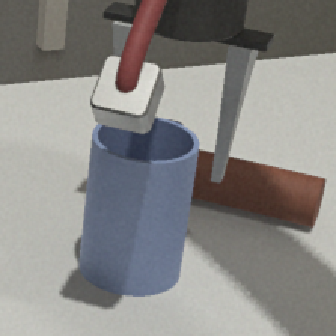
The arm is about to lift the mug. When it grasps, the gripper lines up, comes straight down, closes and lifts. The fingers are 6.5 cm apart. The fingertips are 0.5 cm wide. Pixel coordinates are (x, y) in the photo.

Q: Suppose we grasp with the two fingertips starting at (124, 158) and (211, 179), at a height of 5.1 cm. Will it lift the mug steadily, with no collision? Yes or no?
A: Yes
